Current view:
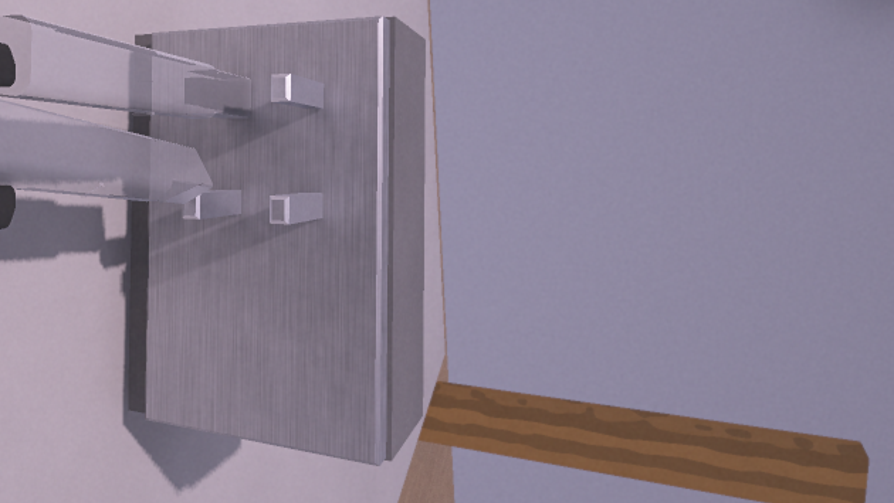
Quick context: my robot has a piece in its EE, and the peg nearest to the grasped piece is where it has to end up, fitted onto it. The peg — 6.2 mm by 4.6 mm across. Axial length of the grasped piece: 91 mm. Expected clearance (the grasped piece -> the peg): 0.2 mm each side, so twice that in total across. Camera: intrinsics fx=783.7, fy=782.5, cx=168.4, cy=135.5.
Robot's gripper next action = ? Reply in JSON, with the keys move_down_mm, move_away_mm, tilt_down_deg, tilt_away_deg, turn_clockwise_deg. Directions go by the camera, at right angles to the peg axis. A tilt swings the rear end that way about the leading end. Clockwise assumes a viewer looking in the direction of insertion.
{"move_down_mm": 6.9, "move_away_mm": 0.8, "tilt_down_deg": 5, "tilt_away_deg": 2, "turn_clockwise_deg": 31}
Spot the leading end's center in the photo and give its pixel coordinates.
[189, 176]
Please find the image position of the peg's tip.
[189, 205]
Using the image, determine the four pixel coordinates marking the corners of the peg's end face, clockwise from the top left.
[184, 196], [195, 196], [195, 215], [184, 215]
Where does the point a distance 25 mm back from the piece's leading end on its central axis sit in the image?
[137, 167]
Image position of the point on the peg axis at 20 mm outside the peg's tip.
[146, 210]
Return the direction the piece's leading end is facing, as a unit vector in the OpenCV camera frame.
[0.44, 0.12, 0.89]
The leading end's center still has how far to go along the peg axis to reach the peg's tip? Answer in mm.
0.7 mm
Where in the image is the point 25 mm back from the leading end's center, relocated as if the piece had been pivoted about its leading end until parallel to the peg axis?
[133, 177]
